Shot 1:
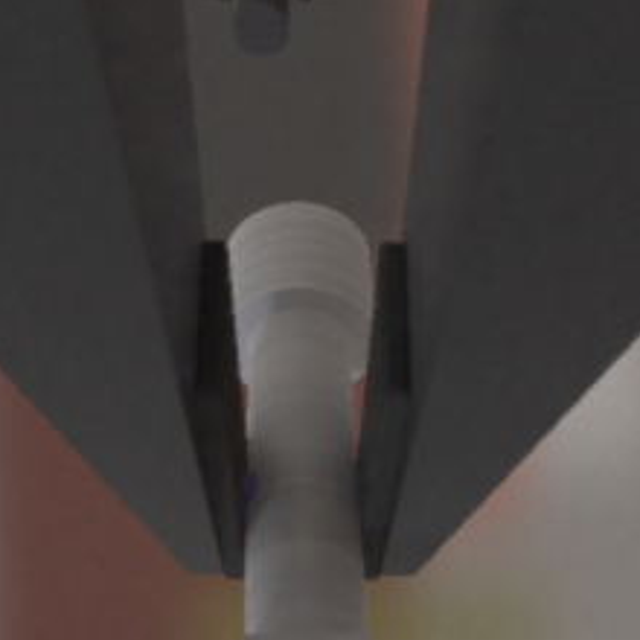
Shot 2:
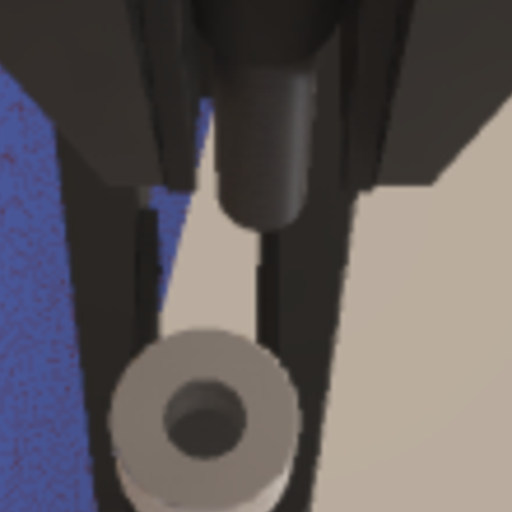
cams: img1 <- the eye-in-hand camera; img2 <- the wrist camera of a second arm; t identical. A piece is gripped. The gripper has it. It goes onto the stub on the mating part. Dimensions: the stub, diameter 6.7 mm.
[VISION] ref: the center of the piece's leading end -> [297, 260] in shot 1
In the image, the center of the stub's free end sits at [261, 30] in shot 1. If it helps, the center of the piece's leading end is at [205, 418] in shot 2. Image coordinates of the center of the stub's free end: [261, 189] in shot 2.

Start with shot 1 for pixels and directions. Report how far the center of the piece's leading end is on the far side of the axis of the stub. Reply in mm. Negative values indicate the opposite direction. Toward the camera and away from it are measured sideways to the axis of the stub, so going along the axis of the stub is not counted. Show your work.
Leading end at [297, 260], stub at [261, 30]
Gap along the axis ≈ 28.7 mm
Pushed straight on, it lands at [299, 106]
Its miss has a component of 74.2 px away from the camera
Scale that way ≈ 7.36 px/mm
Offset = 74.2 / 7.36 = 10.1 mm
Final answer: +10.1
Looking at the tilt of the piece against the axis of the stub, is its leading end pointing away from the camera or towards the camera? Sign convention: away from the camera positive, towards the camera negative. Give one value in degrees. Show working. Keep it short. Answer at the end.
If it were straight, the piece would be seen about 42° from end-on
It's seen about 41° from end-on
Its tail end leans 42 - 41 = 1° towards the camera, so its leading end points away from the camera
Final answer: +1
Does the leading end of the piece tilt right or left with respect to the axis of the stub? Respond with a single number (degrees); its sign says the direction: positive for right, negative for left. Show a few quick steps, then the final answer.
Leading end at [297, 260]
30 mm back along its center line: [302, 465]
If it were straight, that would be at [295, 467]
The difference has a component of 7.2 px right
At about 10.08 px/mm, that's 7.2 / 10.08 = 0.7 mm
Its tail end leans asin(0.7 / 30) = 1° that way, so its leading end points left
Final answer: -1
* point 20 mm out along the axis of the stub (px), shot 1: [256, 133]
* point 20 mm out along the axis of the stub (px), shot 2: [258, 274]
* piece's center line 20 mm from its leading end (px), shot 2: [204, 466]
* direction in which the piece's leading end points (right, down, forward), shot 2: [0.04, -0.35, -0.94]
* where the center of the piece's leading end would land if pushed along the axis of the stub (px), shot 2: [197, 322]
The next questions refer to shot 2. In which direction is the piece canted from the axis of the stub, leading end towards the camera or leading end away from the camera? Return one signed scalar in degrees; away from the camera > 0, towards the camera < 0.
-1
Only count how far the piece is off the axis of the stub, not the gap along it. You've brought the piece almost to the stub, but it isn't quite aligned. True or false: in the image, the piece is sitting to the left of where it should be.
True
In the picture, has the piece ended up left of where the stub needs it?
Yes
